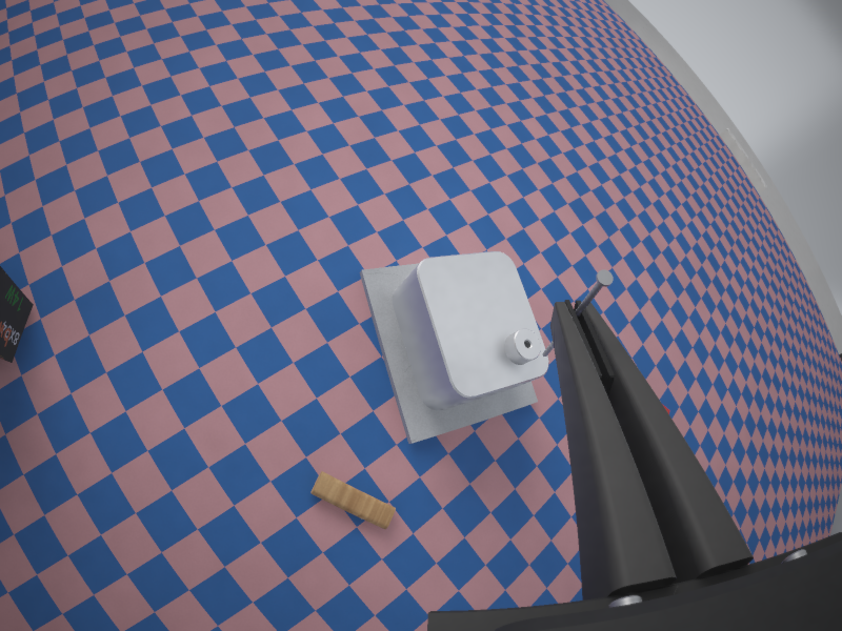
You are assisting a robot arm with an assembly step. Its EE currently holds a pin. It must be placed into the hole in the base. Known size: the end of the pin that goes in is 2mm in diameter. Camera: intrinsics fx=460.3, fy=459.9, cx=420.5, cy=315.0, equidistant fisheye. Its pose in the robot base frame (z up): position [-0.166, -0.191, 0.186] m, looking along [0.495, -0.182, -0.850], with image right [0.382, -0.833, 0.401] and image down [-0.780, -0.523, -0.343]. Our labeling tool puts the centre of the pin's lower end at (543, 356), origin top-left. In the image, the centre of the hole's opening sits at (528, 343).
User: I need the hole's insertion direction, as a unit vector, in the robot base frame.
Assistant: [0.00, 0.00, -1.00]
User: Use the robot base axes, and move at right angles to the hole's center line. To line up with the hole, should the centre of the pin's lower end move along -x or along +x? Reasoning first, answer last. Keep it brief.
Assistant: Move down in the image ≈ -7.1 mm, along [-0.63, -0.78, 0.00]
Move farther from the camera ≈ 7.1 mm, along [0.78, -0.63, 0.00]
x: -7.1 × -0.63 + 7.1 × 0.78 = 10.0 mm
So: +x
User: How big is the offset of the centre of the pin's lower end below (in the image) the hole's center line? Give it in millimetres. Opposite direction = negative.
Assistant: 7.1
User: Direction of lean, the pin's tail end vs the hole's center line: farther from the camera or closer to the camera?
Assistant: closer
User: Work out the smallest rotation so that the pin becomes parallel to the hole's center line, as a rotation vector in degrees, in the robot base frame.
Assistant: [22, 10, 0]
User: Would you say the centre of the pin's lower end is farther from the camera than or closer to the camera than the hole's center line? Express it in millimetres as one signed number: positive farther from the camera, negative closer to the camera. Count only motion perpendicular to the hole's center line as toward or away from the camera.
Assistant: -7.1
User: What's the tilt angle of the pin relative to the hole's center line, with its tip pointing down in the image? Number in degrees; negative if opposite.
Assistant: 11
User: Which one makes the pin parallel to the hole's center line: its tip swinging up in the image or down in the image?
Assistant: up
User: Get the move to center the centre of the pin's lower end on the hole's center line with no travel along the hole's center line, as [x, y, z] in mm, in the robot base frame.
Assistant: [10.0, 1.0, 0.0]
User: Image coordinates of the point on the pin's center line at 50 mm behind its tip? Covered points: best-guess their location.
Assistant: (584, 304)
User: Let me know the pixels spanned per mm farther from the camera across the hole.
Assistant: 1.8
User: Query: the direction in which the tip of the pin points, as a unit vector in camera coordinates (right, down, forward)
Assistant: [0.00, 0.38, 0.93]
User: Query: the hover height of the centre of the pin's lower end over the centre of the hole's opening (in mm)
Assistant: 13.1 mm
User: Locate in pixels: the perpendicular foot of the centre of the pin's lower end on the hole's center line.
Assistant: (547, 334)
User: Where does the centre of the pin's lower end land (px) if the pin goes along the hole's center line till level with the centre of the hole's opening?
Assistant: (523, 365)
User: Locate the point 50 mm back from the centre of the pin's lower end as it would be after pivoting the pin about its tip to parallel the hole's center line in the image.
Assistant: (641, 310)
